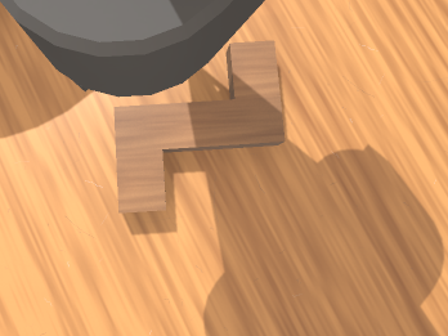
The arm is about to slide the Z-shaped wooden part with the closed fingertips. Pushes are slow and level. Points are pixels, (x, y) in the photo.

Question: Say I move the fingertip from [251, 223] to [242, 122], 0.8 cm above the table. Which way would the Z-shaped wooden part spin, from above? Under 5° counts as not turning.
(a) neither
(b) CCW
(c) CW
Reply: b
